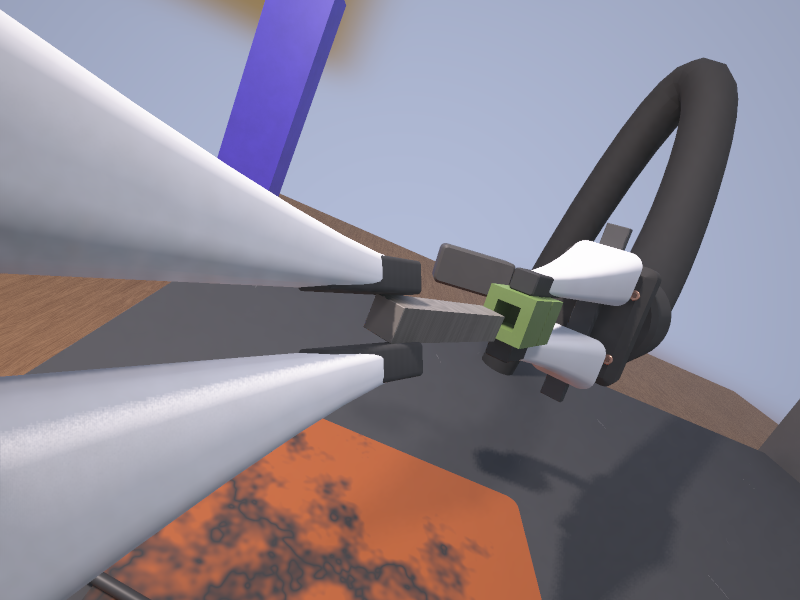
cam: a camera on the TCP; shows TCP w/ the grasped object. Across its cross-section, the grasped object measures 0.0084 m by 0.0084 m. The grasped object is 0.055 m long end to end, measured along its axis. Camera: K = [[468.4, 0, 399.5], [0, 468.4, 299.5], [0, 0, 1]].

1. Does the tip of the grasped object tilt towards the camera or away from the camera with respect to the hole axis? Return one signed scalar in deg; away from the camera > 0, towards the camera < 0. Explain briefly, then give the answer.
If it were straight, the grasped object would be seen about 25° from end-on
It's seen about 24° from end-on
Its tail end leans 25 - 24 = 1° towards the camera, so its tip points away from the camera
Answer: 1
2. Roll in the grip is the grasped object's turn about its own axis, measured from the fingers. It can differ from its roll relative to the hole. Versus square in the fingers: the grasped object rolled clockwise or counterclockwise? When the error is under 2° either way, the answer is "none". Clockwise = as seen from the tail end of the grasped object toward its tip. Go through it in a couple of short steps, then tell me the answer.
Across its tip, its midline runs from (482, 335) to (493, 311)
Square in the fingers, that would run from (488, 336) to (488, 309)
So it's rolled about 26° clockwise
Answer: Clockwise
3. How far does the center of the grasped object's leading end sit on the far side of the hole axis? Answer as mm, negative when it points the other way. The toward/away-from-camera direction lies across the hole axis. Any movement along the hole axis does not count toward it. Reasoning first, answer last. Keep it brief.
Tip at (488, 323), hole at (504, 315)
Gap along the axis ≈ 11.6 mm
Pushed straight in, it lands at (503, 322)
Its miss has a component of 2.0 px away from the camera
Scale that way ≈ 2.82 px/mm
Offset = 2.0 / 2.82 = 0.7 mm
Answer: 0.7
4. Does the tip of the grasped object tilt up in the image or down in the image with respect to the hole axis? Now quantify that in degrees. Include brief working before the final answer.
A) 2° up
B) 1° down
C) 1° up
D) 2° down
Tip at (488, 323)
50 mm back along its center line: (397, 318)
If it were straight, that would be at (393, 327)
The difference has a component of 8.6 px up in the image
At about 4.42 px/mm, that's 8.6 / 4.42 = 1.9 mm
Its tail end leans asin(1.9 / 50) = 2° that way, so its tip points down in the image
Answer: D
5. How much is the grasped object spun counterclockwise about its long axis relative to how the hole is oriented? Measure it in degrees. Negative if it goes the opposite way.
-3
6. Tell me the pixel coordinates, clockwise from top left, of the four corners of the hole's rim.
(498, 298), (521, 308), (511, 332), (489, 322)
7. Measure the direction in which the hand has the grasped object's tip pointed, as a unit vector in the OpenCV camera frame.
[0.57, 0.06, 0.82]
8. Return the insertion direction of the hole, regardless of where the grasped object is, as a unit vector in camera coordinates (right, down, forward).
[0.58, 0.02, 0.81]
